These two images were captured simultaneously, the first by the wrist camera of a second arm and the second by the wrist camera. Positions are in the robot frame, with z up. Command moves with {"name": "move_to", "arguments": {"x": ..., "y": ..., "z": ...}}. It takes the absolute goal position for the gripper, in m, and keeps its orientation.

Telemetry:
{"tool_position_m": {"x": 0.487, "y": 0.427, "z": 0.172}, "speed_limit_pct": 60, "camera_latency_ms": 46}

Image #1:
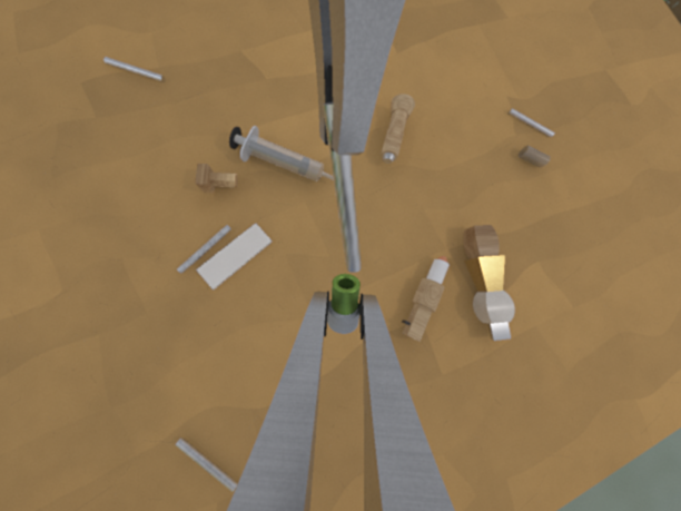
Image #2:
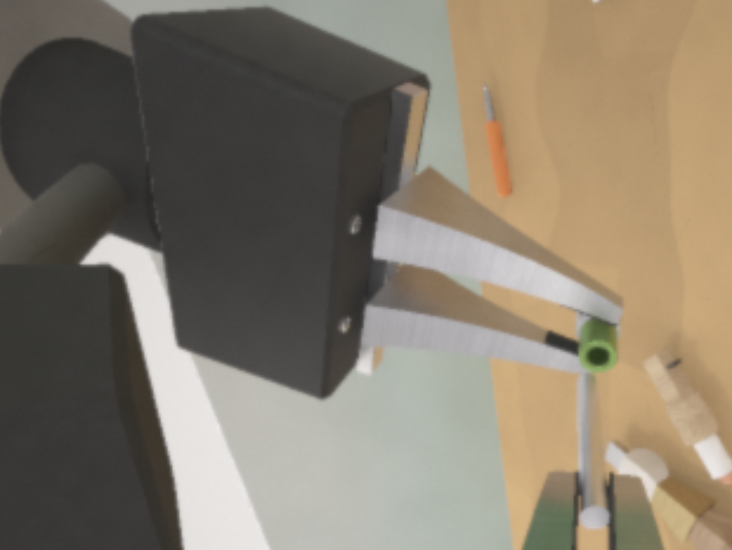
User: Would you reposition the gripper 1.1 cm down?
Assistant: {"name": "move_to", "arguments": {"x": 0.487, "y": 0.427, "z": 0.161}}
